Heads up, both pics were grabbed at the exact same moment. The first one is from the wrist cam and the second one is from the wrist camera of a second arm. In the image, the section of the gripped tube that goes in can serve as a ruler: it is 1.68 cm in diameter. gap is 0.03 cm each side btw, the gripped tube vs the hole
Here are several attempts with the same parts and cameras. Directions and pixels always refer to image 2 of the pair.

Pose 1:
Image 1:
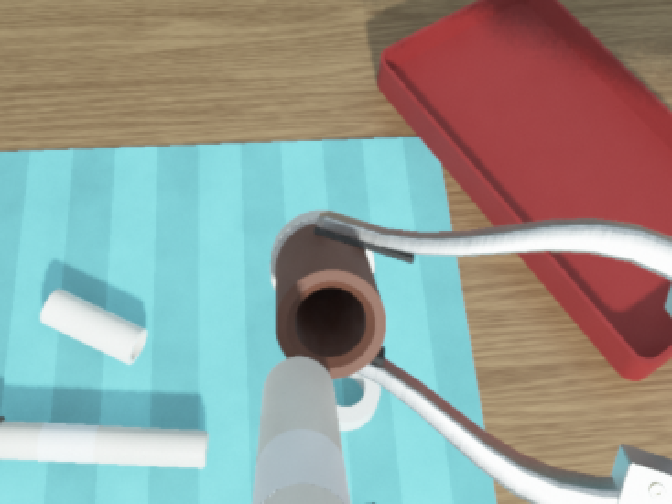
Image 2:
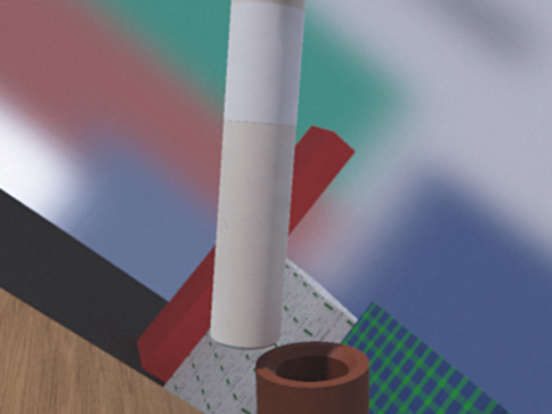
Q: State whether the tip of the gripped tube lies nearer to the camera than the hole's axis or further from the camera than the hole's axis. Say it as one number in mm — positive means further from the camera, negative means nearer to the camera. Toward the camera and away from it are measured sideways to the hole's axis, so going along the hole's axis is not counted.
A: 4.5
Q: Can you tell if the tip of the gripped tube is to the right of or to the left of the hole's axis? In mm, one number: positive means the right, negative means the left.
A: -15.7
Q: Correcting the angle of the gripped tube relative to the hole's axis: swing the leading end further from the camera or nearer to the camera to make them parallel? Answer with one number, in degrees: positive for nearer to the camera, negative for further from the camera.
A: -2
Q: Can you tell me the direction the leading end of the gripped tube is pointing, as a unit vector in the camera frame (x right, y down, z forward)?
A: [-0.08, 0.99, 0.08]

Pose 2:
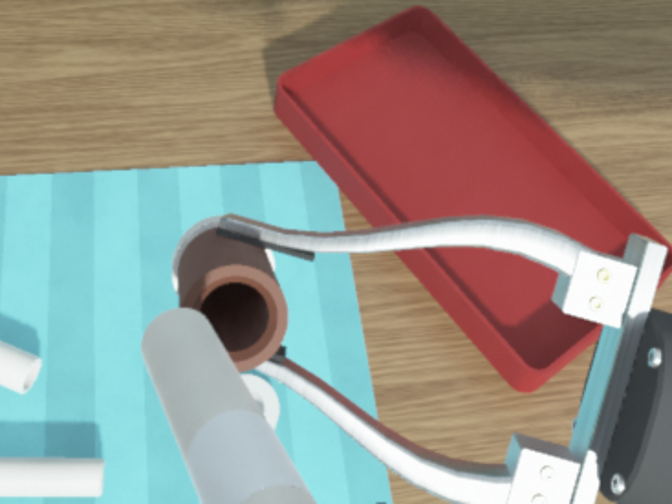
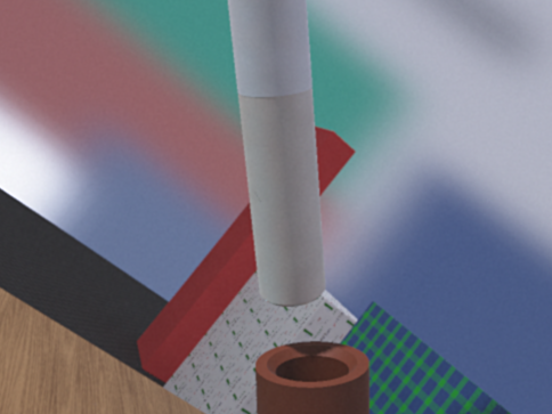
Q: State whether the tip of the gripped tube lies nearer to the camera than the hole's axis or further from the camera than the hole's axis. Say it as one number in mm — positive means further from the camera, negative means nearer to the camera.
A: 13.4
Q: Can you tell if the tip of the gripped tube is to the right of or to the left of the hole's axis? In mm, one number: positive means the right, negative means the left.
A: -4.3
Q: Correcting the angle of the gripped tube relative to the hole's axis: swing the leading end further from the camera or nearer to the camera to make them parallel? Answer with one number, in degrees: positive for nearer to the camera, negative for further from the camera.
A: 12
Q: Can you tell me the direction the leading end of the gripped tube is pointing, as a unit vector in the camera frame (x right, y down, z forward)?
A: [0.07, 0.94, 0.33]

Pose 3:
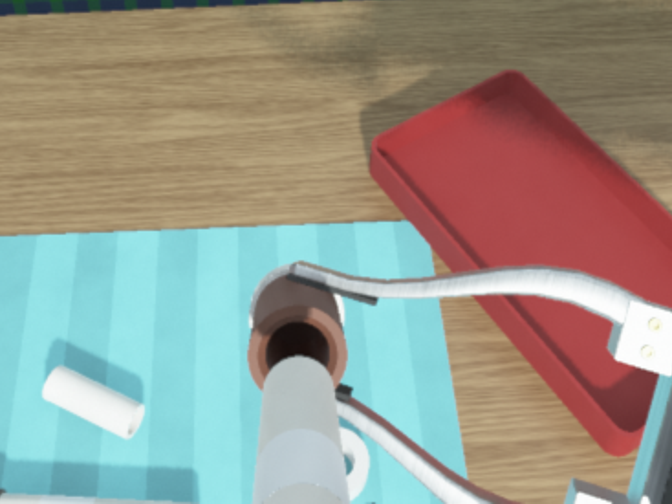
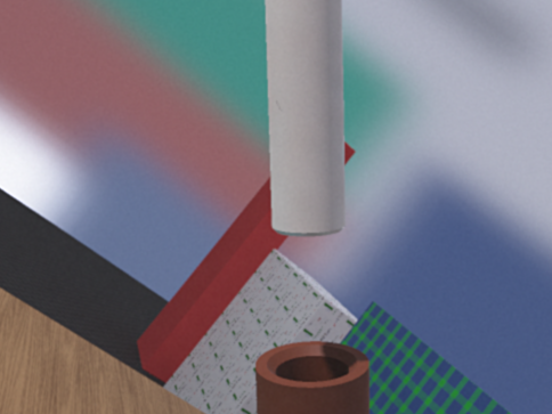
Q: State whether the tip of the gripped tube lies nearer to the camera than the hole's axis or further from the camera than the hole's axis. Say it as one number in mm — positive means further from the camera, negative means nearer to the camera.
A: 0.0
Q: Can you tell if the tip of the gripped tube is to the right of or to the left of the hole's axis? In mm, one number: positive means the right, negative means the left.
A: 0.0
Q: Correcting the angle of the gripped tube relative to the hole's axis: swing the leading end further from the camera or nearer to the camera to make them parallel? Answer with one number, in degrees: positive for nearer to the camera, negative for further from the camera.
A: 0
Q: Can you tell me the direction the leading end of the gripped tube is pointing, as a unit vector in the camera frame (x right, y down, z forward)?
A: [0.02, 0.99, 0.13]

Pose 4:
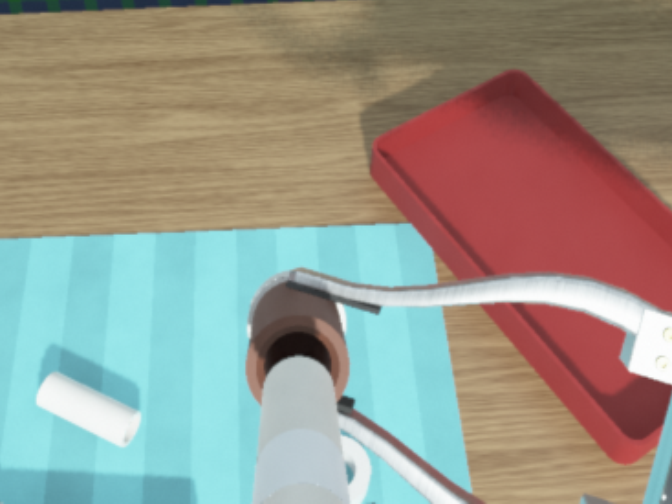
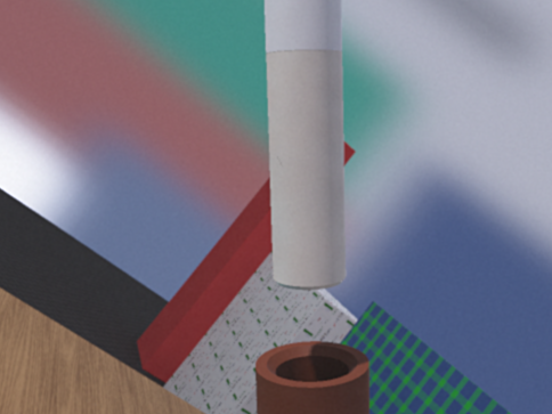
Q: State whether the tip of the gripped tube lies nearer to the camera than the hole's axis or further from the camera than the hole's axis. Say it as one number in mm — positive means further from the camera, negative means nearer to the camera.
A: -0.1
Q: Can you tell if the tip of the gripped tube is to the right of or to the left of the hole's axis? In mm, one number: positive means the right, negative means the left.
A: -0.1
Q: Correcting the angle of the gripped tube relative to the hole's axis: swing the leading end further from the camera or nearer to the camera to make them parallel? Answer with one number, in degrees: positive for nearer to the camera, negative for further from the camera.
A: 0
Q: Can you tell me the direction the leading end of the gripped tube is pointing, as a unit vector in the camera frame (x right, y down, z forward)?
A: [0.02, 0.99, 0.13]

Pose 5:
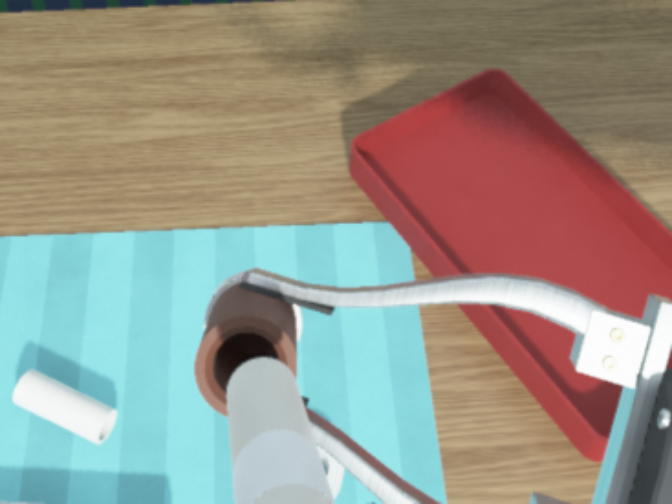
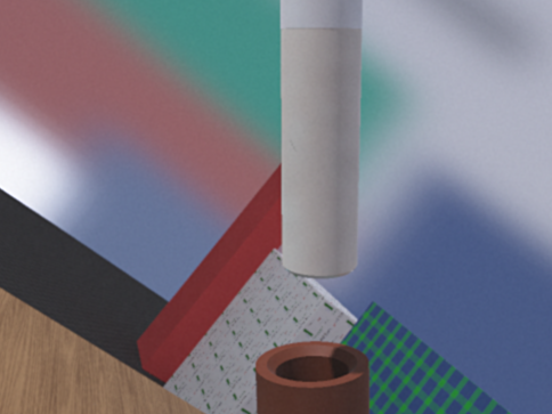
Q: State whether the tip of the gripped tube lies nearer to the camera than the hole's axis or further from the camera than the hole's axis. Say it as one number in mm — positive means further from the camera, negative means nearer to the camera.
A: -4.4
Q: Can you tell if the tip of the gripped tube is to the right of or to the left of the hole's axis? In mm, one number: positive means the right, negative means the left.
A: 2.2
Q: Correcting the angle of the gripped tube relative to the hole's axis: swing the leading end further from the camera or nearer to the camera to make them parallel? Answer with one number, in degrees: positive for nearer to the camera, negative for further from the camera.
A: 5
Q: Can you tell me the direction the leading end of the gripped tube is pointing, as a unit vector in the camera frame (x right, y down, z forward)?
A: [0.00, 0.98, 0.21]
